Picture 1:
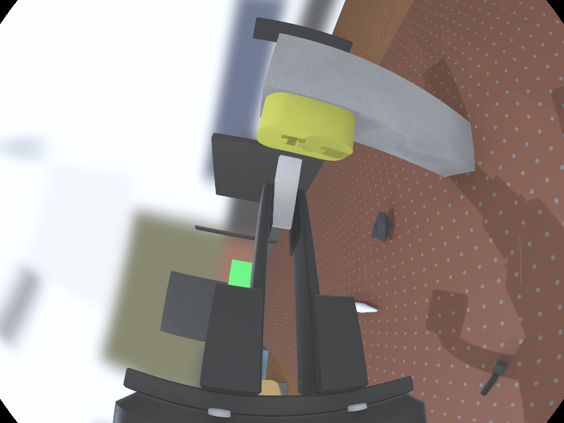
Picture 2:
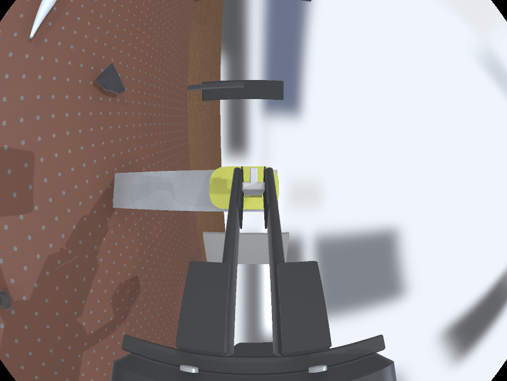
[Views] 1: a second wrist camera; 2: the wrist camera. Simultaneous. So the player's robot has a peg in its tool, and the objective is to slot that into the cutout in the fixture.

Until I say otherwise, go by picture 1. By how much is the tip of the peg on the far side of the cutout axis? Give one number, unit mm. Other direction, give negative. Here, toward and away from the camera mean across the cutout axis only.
-1

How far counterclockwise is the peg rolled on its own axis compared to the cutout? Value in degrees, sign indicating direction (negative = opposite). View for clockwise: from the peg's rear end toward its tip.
0

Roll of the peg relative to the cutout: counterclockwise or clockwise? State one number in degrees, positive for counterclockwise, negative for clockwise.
0
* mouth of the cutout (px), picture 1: (292, 141)
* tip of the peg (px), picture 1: (289, 159)
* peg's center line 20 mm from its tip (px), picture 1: (283, 195)
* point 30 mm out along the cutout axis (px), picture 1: (283, 193)
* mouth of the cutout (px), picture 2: (252, 188)
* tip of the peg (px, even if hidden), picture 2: (253, 187)
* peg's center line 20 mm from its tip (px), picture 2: (253, 183)
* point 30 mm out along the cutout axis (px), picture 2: (253, 182)
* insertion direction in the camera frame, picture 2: [-0.01, 0.11, 0.99]
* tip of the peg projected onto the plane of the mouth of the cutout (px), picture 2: (253, 189)
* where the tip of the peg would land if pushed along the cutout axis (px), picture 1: (292, 141)

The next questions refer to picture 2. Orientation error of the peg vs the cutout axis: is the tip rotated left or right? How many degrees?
0°
